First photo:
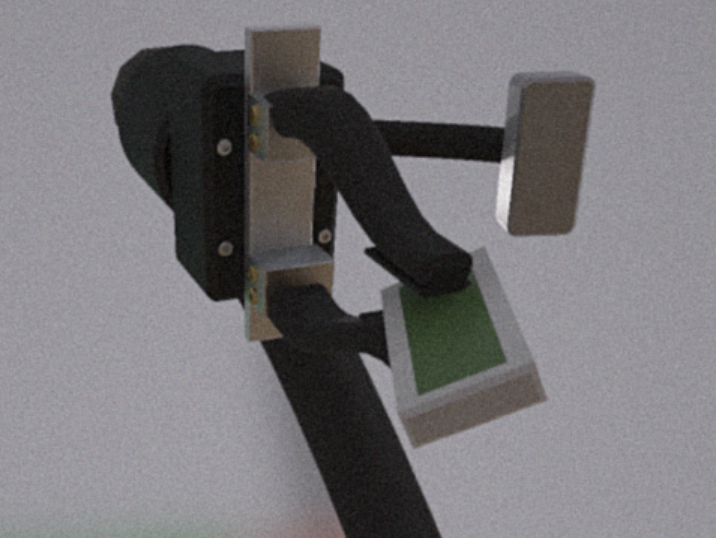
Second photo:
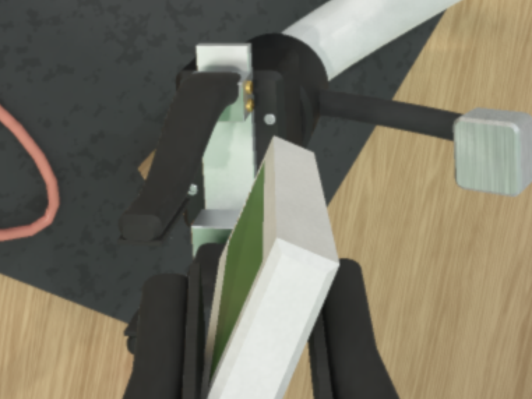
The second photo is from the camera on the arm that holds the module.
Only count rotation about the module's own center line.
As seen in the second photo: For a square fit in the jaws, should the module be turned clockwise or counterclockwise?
counterclockwise
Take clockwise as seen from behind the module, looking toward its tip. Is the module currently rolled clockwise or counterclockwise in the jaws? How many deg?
clockwise, 27°
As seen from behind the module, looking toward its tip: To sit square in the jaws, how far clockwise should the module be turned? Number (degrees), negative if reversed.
-27
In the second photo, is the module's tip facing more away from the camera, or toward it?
away
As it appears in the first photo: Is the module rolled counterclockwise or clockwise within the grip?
counterclockwise
